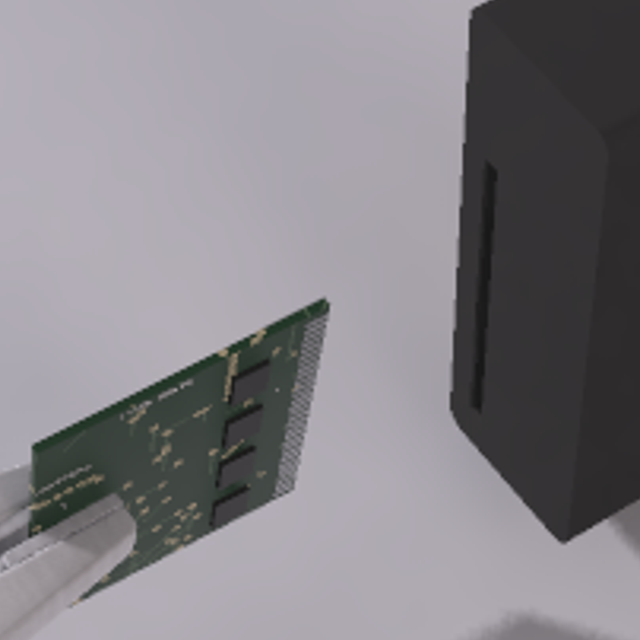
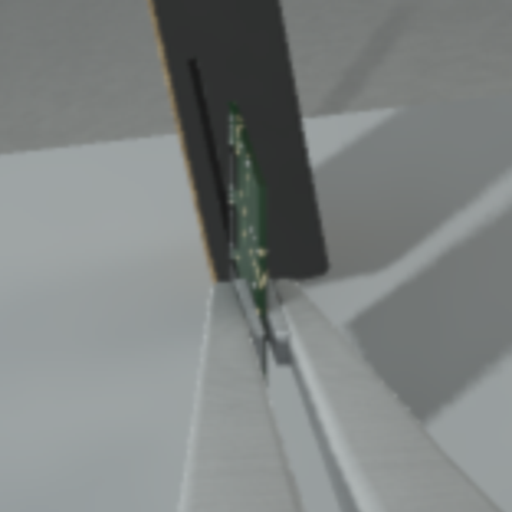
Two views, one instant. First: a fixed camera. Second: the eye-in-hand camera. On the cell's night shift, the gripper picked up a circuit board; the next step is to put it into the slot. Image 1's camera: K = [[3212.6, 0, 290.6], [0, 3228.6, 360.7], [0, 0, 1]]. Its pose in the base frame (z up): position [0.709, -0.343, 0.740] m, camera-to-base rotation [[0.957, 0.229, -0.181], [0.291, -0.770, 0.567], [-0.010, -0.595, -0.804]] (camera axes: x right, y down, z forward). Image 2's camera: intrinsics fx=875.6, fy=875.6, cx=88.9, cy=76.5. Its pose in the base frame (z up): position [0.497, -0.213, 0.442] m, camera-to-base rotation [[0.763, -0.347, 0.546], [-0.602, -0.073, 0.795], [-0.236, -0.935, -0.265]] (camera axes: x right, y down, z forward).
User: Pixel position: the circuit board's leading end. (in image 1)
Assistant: (309, 398)
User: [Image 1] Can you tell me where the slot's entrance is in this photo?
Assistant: (482, 295)
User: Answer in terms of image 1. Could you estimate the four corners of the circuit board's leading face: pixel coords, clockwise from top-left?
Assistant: (324, 300), (330, 308), (295, 486), (289, 478)
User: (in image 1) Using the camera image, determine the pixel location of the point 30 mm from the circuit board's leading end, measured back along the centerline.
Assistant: (138, 486)
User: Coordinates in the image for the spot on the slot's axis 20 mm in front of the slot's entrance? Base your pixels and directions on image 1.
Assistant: (376, 355)
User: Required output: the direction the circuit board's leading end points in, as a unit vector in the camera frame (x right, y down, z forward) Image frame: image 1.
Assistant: [0.85, -0.43, 0.31]
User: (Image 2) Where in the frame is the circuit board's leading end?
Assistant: (234, 222)
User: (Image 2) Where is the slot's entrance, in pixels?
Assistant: (215, 165)
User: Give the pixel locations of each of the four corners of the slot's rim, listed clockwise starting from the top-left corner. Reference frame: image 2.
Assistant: (188, 61), (197, 59), (241, 262), (233, 264)
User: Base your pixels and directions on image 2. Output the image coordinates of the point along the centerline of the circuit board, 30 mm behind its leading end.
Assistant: (250, 287)
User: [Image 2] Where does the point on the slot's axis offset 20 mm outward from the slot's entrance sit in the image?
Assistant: (226, 195)
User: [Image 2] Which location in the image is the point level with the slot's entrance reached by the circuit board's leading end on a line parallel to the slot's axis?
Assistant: (216, 171)
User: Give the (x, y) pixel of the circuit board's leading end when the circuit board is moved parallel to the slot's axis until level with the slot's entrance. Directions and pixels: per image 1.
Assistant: (481, 301)
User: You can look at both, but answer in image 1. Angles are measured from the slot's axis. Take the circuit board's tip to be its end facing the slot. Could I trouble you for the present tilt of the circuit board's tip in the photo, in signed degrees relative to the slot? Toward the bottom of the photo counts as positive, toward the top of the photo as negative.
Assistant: +2°
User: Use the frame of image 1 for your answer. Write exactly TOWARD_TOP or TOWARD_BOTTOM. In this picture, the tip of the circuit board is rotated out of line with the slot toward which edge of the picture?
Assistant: TOWARD_BOTTOM
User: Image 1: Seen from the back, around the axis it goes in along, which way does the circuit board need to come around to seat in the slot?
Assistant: Counterclockwise
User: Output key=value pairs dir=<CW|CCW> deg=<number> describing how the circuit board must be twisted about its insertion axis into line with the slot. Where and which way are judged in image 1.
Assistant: dir=CCW deg=10
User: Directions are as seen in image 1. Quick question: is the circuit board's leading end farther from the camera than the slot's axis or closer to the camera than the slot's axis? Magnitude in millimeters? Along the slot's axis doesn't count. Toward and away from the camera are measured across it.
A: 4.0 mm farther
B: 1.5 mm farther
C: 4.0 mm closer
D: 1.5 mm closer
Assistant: B
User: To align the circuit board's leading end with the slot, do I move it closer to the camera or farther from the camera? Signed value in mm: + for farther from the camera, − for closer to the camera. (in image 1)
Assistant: -1.5
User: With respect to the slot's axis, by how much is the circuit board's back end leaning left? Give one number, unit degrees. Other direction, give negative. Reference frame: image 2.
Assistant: 2
